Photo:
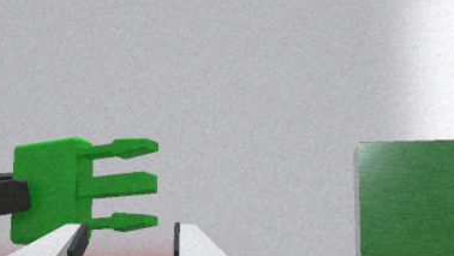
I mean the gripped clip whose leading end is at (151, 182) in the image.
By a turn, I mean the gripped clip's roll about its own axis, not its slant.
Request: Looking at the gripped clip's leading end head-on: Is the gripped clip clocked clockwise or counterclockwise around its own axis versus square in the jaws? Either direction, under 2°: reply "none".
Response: clockwise
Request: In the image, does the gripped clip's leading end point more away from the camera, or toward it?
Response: toward
